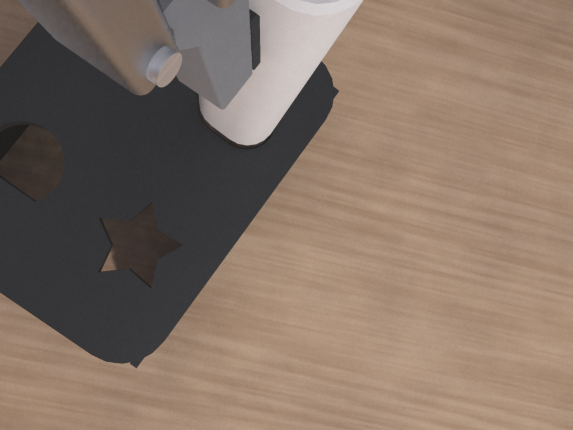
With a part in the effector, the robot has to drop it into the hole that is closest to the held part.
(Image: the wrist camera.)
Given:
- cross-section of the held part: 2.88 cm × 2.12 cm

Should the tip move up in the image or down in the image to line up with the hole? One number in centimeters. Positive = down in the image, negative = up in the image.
0.0
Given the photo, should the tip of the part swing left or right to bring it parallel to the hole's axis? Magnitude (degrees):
0 deg
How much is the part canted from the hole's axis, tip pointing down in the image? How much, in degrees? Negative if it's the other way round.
0
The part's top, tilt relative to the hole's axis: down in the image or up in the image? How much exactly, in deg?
0 deg
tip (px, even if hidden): (238, 109)
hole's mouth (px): (237, 112)
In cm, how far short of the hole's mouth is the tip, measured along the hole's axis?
Hard to tell when looking along the axis: about 0 to 1.6 cm. A side view would help.
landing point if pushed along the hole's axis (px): (237, 112)
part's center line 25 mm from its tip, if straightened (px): (243, 91)
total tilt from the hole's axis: 0 deg
